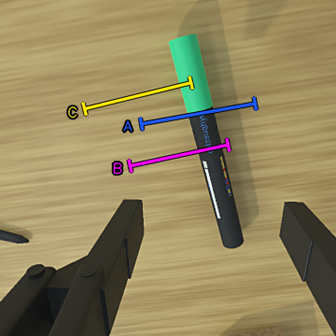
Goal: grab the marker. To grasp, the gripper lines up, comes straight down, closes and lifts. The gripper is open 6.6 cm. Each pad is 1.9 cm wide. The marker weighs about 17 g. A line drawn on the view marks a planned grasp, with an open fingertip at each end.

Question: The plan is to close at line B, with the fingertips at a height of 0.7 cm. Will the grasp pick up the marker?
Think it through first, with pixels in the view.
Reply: Open fingertips: (130, 165) and (228, 144)
Way in: clear.
The fingers overlap it by 0.9 cm from their tips.
Width at the pads: 1.5 cm
Once gripped, the pads press on it head-on.
Weight: about 17 g
Center of mass: (211, 153), 0.3 cm horizontally from the middle of where it's gripped
The pads can hold that.
Answer: Yes
